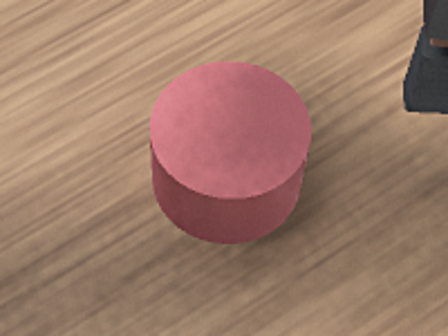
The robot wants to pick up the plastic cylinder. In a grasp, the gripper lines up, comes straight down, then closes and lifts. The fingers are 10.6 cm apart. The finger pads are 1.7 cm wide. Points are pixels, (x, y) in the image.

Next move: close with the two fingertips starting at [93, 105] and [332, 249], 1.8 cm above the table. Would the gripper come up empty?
No
